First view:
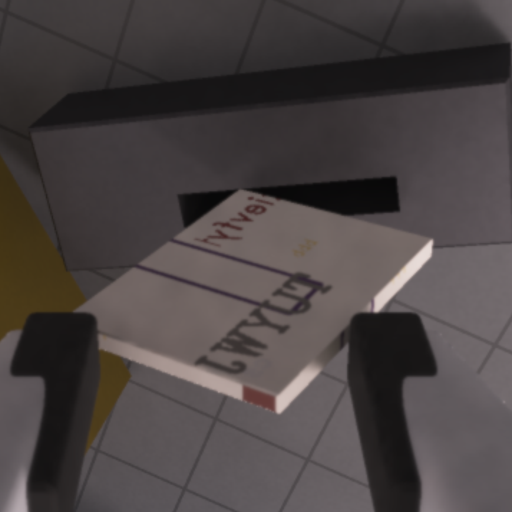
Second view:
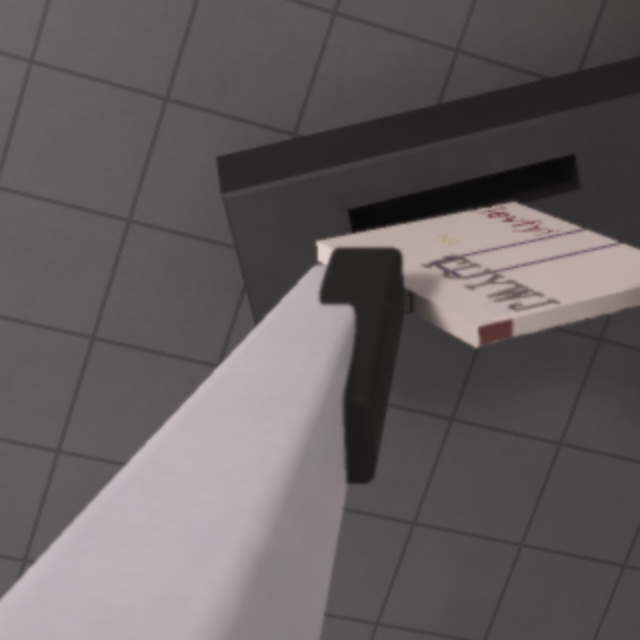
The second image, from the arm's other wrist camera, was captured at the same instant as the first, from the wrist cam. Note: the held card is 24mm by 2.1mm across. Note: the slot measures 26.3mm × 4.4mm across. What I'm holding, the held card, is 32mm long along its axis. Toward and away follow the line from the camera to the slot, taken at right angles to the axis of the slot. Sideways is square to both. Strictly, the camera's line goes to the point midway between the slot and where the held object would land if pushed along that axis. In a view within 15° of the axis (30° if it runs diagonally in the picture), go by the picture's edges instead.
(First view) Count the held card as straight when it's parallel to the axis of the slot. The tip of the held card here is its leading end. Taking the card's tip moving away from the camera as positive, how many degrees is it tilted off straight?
-11°

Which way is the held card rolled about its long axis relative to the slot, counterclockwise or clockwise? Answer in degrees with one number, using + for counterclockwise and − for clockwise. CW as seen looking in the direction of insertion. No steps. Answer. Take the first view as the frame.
-10

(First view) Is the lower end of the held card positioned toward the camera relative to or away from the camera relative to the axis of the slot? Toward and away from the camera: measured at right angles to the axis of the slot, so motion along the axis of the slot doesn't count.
toward

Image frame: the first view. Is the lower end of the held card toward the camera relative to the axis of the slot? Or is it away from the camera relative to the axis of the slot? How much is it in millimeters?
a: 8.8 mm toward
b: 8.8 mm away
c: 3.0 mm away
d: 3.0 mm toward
d

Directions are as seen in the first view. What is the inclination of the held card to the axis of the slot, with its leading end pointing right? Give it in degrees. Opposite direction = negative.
17

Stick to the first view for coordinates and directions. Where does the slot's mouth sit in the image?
(286, 202)

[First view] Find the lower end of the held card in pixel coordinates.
(332, 220)

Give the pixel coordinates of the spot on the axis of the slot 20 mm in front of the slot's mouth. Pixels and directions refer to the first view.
(250, 278)

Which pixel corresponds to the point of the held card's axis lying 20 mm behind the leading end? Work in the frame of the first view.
(235, 303)

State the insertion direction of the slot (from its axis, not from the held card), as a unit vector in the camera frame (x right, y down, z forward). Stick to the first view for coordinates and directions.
[0.23, -0.51, 0.83]

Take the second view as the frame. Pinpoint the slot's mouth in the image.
(466, 199)

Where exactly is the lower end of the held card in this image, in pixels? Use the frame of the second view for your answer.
(419, 229)

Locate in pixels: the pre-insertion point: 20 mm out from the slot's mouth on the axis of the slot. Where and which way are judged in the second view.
(504, 262)

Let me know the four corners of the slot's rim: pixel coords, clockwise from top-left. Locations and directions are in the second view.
(347, 209), (575, 153), (581, 189), (355, 245)

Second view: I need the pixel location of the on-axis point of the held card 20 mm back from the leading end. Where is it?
(519, 275)

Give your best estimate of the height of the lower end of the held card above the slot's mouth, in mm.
6.0

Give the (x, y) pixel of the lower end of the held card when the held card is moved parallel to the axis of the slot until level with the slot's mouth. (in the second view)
(410, 211)

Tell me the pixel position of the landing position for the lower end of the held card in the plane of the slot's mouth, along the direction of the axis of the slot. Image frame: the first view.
(340, 199)

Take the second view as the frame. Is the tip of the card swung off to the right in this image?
No.
